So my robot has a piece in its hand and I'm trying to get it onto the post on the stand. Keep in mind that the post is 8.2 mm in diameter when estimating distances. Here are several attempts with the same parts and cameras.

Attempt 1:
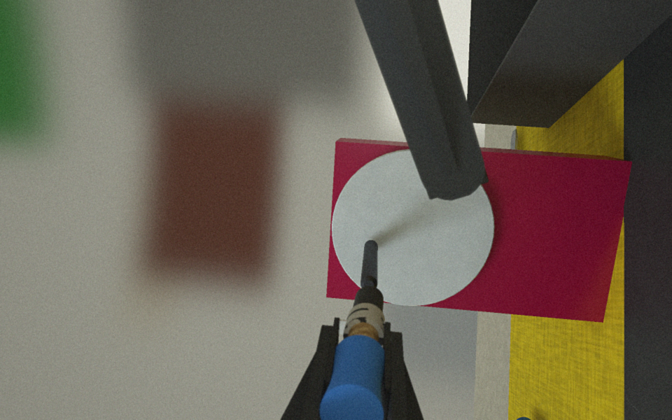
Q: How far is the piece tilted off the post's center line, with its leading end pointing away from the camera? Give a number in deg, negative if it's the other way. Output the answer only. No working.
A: 0
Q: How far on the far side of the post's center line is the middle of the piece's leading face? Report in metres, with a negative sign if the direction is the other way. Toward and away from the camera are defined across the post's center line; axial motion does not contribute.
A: -0.0012
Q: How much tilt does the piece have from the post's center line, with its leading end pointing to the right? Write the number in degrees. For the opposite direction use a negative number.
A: 2
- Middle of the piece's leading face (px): (369, 299)

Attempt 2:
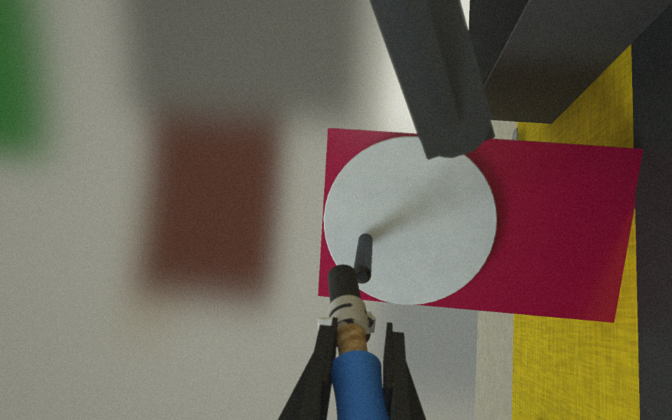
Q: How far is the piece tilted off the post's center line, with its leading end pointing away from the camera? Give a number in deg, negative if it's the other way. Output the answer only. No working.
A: -18
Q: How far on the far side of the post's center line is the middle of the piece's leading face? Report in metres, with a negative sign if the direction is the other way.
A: -0.0002
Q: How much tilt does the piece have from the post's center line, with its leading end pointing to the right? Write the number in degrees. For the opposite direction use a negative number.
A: -12
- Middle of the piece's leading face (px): (342, 275)

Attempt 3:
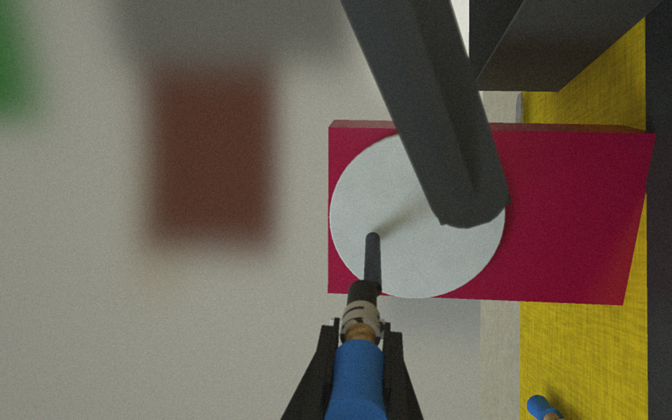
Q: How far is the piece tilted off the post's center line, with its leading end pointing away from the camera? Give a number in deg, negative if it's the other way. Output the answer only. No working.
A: 0
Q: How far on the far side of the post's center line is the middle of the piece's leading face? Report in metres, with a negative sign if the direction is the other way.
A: 0.0000
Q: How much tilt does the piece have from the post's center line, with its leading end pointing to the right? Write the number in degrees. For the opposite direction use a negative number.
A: 0
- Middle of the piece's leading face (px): (362, 292)
